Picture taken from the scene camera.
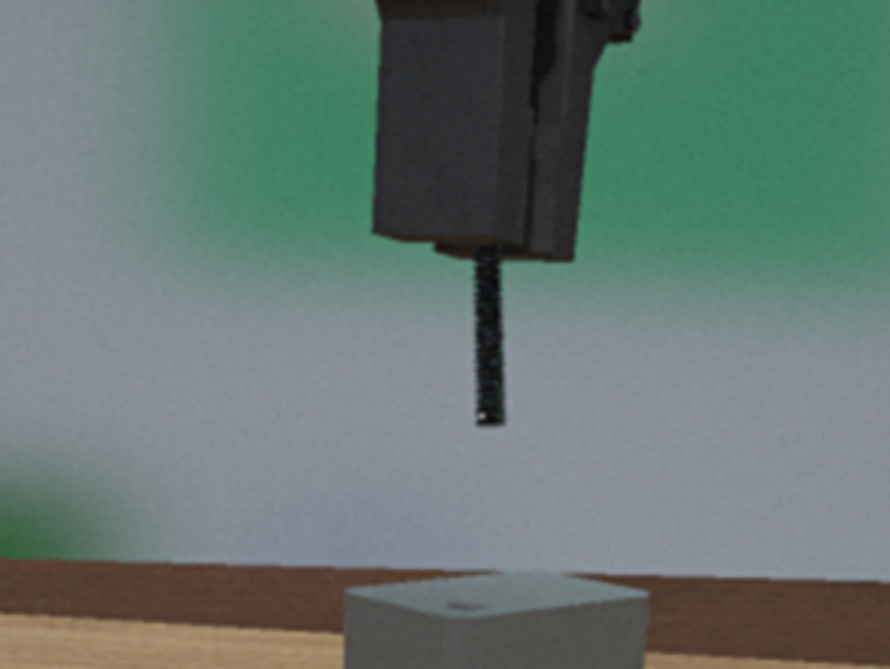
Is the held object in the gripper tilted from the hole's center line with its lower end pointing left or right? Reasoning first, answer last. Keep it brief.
Lower end at (491, 425)
30 mm back along its center line: (487, 257)
If it were straight, that would be at (499, 257)
The difference has a component of 11.8 px left
At about 5.62 px/mm, that's 11.8 / 5.62 = 2.1 mm
Its upper end leans asin(2.1 / 30) = 4° that way, so its lower end points right
Final answer: Right

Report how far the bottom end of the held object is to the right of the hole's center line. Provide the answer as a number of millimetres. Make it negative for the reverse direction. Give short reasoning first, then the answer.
Lower end at (491, 425), hole at (465, 605)
Gap along the axis ≈ 33.6 mm
Pushed straight in, it lands at (482, 607)
Its miss has a component of 17.4 px right
Scale that way ≈ 5.38 px/mm
Offset = 17.4 / 5.38 = 3.2 mm
Final answer: +3.2

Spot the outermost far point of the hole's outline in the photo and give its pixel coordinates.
(465, 602)

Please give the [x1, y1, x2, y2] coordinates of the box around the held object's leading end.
[475, 422, 506, 428]

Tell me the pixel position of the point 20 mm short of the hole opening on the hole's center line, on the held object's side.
(470, 498)

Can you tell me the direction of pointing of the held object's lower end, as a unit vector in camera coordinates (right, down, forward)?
[0.03, 0.96, 0.27]
